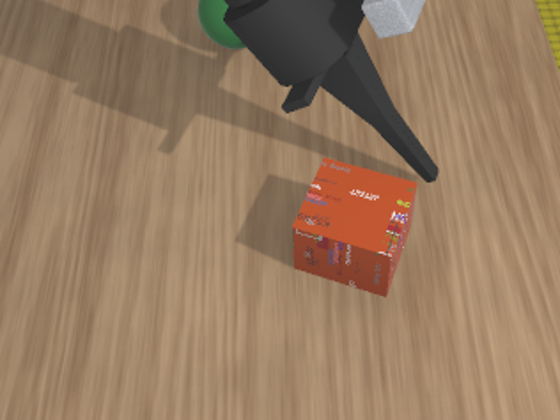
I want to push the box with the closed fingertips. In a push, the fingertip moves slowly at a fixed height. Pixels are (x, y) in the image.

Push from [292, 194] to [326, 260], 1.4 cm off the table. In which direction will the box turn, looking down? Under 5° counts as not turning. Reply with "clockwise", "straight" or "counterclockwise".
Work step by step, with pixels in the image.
In the image, it goes mostly down.
The center of mass is at [354, 226]. Projected to the push's height, it's at [354, 235].
The push's line passes left of the center of mass.
Pushing down, left of the center of mass, turns it counterclockwise.
Answer: counterclockwise
